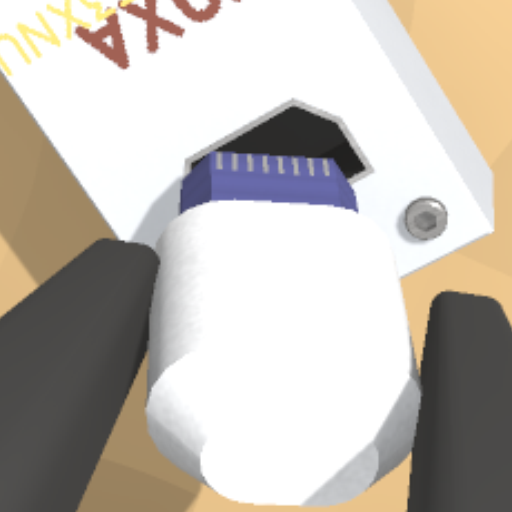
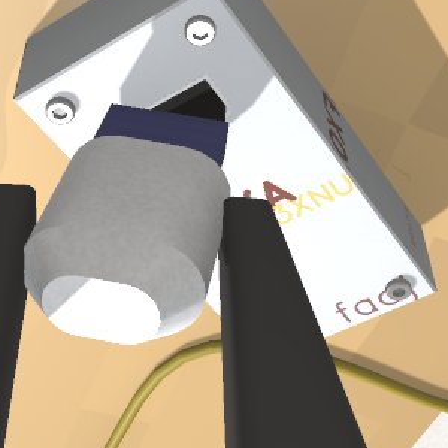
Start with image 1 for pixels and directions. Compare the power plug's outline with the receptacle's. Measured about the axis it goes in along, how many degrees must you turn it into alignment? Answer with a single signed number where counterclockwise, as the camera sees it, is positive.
+38 degrees
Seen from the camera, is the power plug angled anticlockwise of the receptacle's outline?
No
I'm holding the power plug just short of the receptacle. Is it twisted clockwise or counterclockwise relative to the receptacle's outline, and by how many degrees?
Clockwise, 38 degrees.
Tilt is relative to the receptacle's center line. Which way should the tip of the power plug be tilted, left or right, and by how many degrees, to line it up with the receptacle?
Right, 12 degrees
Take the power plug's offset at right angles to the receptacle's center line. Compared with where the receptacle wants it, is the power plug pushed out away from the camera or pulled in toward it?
Pushed out
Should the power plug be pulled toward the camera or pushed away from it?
pulled
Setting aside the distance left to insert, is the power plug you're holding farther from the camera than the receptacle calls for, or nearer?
Farther
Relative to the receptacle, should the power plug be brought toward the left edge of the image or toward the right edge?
It should be brought toward the left edge.
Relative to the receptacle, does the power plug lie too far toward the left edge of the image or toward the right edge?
It lies too far toward the right edge.
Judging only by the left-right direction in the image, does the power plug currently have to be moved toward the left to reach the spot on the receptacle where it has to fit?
Yes
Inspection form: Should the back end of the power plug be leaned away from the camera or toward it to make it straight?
The back end should be leaned 6° toward the camera.
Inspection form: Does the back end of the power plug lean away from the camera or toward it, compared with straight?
The back end leans 6° away from the camera.
